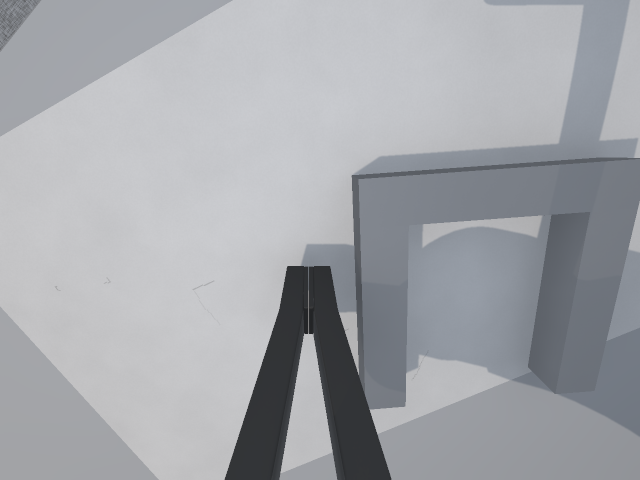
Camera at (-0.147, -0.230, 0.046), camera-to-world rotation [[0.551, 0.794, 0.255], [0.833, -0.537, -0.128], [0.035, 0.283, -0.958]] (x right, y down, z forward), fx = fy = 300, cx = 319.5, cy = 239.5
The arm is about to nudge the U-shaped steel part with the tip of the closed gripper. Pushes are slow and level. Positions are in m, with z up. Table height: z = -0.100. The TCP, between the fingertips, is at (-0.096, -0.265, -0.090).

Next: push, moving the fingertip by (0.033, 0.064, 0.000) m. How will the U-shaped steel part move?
It slides along with almost no turn.
